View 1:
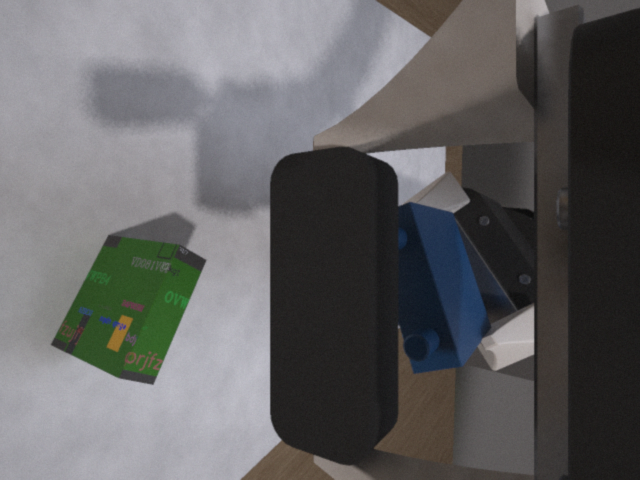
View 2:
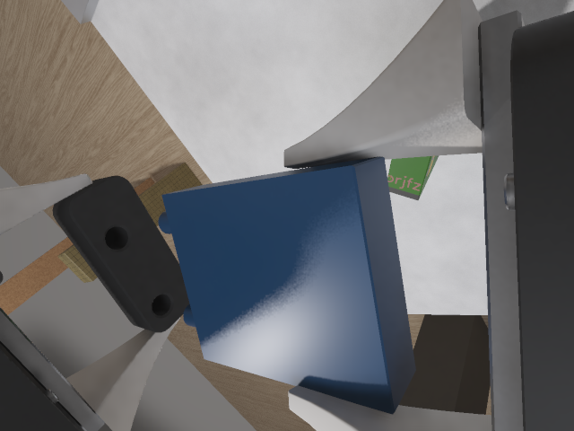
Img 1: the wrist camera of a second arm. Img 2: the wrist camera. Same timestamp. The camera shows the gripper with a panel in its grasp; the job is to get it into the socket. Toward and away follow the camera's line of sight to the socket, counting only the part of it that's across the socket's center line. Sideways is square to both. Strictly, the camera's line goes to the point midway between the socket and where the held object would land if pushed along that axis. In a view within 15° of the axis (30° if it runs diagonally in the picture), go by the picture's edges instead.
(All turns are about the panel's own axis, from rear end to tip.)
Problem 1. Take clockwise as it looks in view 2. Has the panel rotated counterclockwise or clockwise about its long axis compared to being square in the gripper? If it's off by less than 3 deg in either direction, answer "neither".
counterclockwise
